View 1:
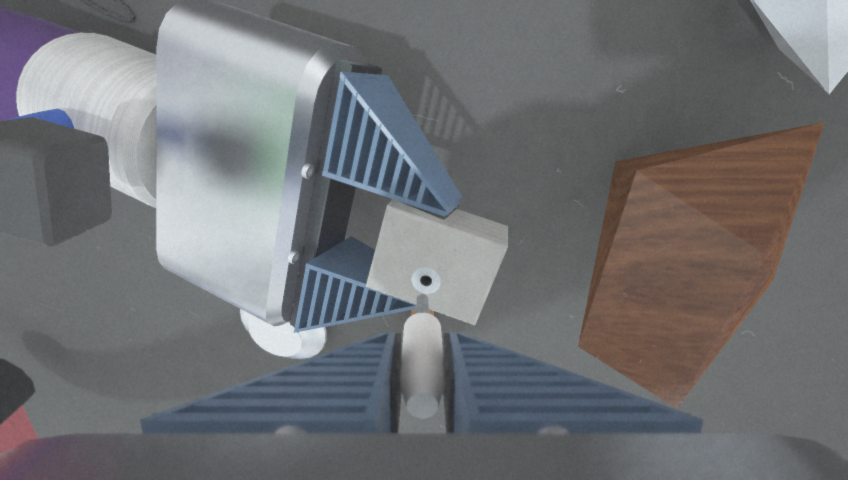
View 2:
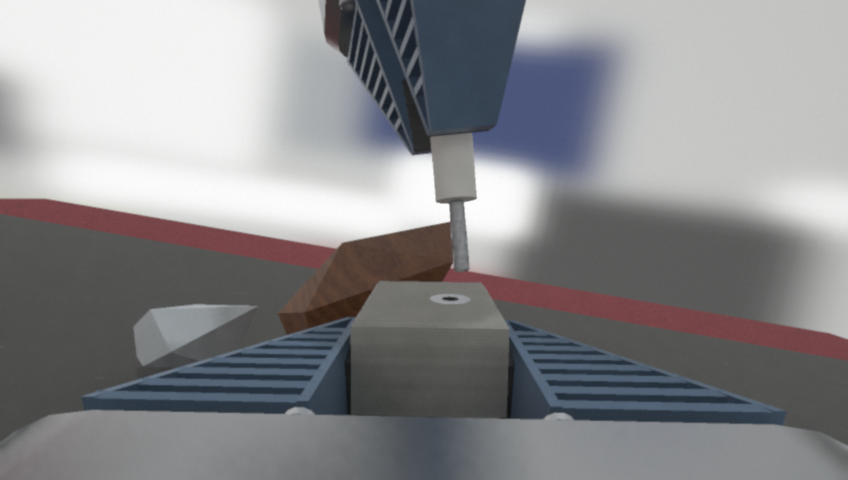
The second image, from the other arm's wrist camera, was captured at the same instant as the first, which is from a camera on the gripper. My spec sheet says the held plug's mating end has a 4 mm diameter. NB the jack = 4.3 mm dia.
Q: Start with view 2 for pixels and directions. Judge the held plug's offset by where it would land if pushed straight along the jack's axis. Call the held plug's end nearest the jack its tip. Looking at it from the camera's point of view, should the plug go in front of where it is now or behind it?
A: front

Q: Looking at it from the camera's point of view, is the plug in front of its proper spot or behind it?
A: behind

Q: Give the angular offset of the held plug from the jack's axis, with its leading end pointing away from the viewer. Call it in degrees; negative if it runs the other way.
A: -10

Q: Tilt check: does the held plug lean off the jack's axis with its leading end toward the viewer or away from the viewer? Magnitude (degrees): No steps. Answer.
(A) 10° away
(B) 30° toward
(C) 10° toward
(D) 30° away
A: C

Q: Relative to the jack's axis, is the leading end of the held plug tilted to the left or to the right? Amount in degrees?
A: right, 6°

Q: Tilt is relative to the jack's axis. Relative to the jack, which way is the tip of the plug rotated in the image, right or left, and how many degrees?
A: Right, 6 degrees
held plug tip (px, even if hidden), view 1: [422, 298]
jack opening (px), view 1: [426, 280]
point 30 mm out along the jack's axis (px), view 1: [406, 332]
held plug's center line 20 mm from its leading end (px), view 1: [422, 332]
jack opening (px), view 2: [450, 298]
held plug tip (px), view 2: [461, 271]
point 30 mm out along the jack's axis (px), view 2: [452, 177]
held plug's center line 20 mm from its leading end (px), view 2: [455, 192]
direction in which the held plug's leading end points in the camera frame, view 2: [0.07, 0.99, -0.07]
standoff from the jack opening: 6.8 mm
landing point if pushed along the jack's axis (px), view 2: [461, 298]
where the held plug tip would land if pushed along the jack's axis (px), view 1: [426, 288]
